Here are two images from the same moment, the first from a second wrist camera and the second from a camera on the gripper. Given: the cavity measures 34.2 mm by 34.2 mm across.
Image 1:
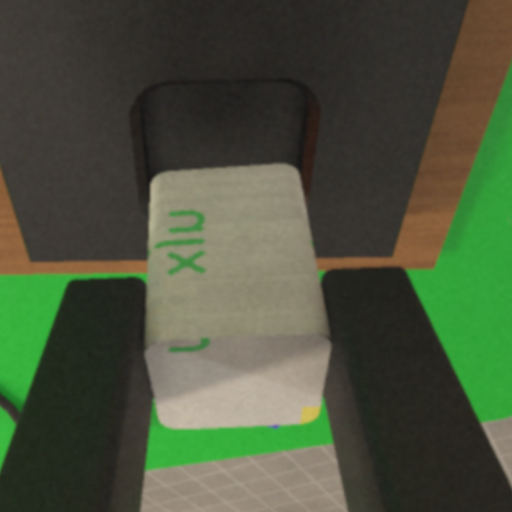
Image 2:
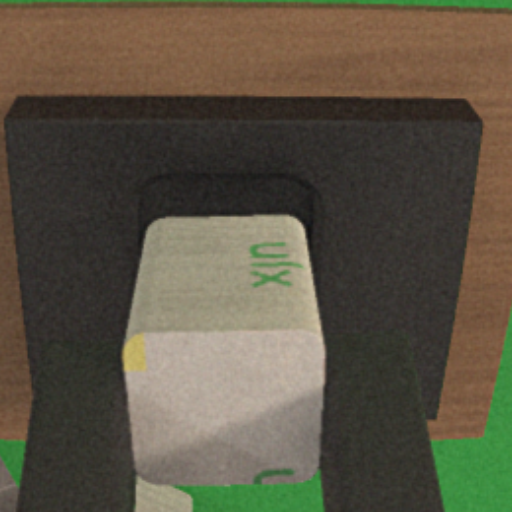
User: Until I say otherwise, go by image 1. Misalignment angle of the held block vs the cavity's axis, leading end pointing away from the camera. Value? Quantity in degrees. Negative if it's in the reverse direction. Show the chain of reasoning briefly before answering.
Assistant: If it were straight, the held block would be seen about 41° from end-on
It's seen about 44° from end-on
Its back end leans 44 - 41 = 3° away from the camera, so its leading end points towards the camera
Final answer: -3
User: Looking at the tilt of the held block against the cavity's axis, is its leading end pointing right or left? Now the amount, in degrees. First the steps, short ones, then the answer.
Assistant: Leading end at (226, 222)
30 mm back along its center line: (235, 346)
If it were straight, that would be at (230, 341)
The difference has a component of 4.0 px right
At about 5.95 px/mm, that's 4.0 / 5.95 = 0.7 mm
Its back end leans asin(0.7 / 30) = 1° that way, so its leading end points left
Final answer: 1 deg left
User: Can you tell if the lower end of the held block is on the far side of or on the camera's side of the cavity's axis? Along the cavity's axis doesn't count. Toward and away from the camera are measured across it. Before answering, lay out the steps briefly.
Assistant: Image 1: leading end at (226, 222), cavity at (223, 162)
Image 2: leading end at (226, 286), cavity at (225, 261)
Let g be the gap along the axis, d the offset away from image 1's camera, and s the offset to the right in image 1
s ≈ 0.0 mm
In image 1 it looks 11.7 mm out along the axis: 0.59 g + 0.81 d = 11.7
In image 2 it looks 4.5 mm out along the axis: 0.5 g - 0.86 d = 4.5
Solving: g = 15.0 mm, d = 3.5 mm
Final answer: Far side
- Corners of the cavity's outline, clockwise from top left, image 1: (136, 91), (314, 86), (296, 222), (150, 224)
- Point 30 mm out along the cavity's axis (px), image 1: (227, 262)
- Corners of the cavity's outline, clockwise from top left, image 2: (136, 182), (317, 183), (306, 332), (141, 332)
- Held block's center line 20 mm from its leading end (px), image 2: (226, 346)
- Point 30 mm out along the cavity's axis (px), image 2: (228, 351)
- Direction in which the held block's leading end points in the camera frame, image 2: [0.03, -0.35, 0.94]
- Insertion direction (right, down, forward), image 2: [0.01, -0.39, 0.92]
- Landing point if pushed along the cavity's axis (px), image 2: (225, 246)
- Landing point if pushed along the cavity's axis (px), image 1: (224, 176)
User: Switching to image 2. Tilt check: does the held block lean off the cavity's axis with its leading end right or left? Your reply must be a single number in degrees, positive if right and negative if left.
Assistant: 1
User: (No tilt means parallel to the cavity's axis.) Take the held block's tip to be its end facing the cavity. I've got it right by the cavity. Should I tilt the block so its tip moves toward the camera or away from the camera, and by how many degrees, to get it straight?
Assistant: Tip toward the camera, 3°
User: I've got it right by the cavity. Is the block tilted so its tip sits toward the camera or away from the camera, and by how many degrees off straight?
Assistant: Tip away from the camera, 3°
